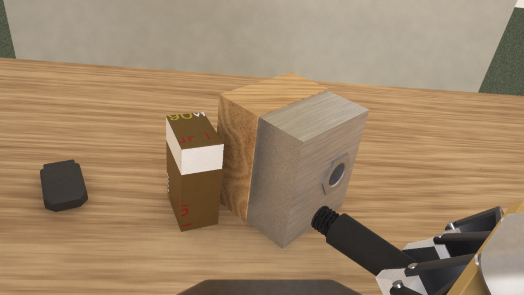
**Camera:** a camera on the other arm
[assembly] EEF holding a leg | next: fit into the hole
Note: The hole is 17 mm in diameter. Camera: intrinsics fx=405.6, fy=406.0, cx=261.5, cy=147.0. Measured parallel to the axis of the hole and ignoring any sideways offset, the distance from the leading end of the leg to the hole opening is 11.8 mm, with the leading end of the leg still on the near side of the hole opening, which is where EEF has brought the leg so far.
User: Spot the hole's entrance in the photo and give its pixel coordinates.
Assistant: [337, 174]
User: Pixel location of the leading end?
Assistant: [318, 216]
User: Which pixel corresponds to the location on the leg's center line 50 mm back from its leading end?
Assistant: [392, 266]
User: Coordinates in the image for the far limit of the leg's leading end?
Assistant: [322, 218]
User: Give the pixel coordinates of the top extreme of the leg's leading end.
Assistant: [325, 206]
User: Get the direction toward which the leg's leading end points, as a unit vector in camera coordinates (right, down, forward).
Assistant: [-0.71, -0.44, 0.55]
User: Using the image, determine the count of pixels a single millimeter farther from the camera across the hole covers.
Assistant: 0.6
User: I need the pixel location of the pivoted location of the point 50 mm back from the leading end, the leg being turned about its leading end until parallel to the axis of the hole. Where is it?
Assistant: [392, 266]
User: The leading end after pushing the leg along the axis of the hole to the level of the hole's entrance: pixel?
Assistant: [303, 206]
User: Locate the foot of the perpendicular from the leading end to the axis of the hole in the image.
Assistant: [352, 183]
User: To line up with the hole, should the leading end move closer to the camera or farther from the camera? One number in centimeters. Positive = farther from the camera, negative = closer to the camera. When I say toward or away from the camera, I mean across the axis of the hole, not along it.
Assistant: 1.91
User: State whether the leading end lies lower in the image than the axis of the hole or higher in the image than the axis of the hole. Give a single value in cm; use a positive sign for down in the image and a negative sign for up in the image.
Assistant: 2.82
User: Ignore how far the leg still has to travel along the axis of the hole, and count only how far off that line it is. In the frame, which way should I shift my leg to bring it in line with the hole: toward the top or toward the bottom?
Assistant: top
